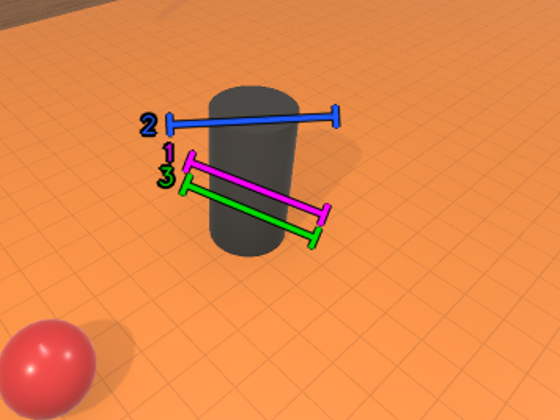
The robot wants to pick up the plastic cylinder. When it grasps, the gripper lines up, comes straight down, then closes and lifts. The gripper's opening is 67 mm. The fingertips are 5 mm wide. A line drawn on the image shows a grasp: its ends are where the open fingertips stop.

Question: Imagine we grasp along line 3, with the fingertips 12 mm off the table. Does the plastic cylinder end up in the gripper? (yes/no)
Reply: yes
